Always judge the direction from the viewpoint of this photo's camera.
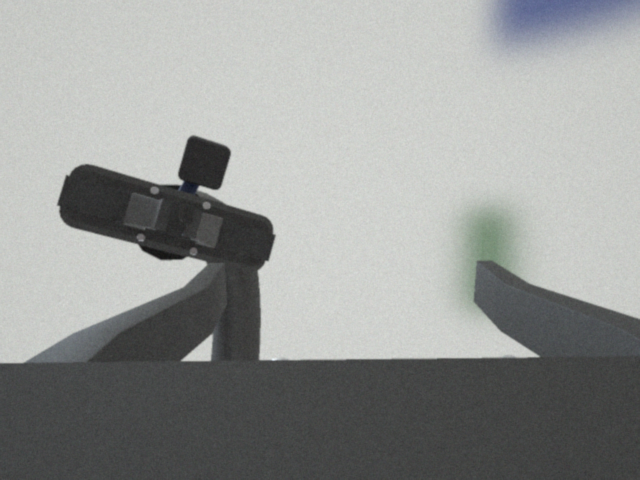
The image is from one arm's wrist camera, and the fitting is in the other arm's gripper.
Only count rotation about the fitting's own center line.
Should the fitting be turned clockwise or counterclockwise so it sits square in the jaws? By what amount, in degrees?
clockwise, 19°

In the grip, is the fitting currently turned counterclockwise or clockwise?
counterclockwise

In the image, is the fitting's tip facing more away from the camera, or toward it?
toward
